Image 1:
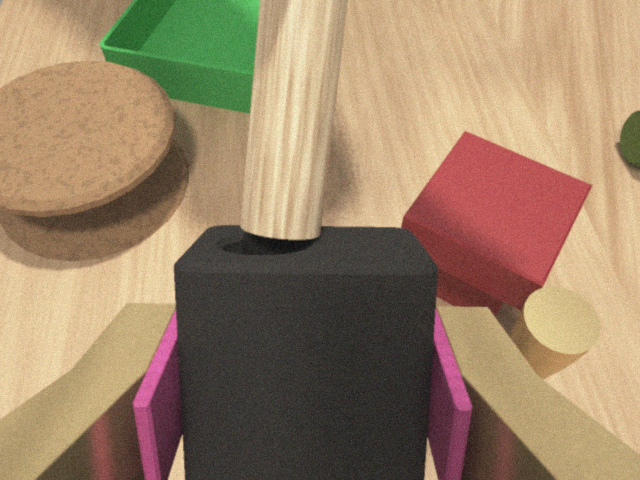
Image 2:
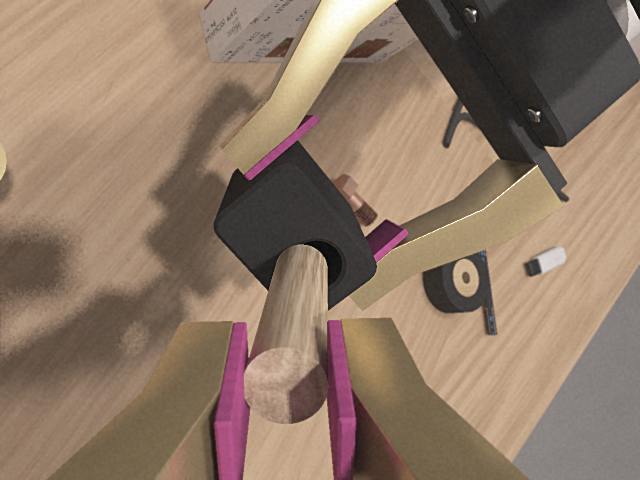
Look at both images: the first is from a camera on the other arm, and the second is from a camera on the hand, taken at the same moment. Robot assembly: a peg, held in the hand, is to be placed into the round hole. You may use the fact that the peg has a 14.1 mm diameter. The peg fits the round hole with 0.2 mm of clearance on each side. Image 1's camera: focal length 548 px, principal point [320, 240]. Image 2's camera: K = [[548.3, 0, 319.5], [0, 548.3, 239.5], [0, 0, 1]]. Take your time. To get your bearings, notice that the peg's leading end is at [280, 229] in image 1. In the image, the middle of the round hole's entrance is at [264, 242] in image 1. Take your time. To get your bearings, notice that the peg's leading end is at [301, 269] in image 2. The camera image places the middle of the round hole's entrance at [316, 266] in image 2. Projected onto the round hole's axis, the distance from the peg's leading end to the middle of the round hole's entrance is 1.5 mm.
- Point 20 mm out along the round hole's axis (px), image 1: [263, 123]
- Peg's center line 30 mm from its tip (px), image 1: [298, 52]
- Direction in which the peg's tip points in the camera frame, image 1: [-0.11, 0.97, 0.22]
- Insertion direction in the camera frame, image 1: [-0.01, 0.97, 0.24]
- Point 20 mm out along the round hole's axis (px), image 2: [321, 298]
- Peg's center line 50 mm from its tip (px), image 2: [289, 356]
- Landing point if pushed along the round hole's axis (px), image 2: [301, 267]
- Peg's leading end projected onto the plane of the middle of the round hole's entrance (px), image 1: [280, 238]

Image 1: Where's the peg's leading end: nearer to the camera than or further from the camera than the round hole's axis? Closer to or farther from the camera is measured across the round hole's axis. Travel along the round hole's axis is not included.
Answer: Further

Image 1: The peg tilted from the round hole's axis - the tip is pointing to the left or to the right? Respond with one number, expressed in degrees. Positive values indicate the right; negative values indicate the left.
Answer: -6.0

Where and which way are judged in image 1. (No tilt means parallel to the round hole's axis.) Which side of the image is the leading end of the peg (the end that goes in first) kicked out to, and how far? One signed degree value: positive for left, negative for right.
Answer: 6.0°

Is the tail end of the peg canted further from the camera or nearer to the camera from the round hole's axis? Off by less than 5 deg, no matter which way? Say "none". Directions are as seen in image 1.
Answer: none

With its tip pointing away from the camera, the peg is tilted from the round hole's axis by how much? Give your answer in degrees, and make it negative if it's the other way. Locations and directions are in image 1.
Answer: -0.6

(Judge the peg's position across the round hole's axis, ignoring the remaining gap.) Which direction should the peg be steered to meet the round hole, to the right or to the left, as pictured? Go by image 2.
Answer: It should be steered to the right.

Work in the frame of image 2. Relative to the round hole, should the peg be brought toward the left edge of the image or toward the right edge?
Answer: It should be brought toward the right edge.

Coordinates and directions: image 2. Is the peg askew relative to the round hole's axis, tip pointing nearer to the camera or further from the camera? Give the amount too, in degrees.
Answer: Further, 4.4 deg

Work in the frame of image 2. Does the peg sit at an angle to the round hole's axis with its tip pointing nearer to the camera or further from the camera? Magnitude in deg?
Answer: Further, 4.4 deg
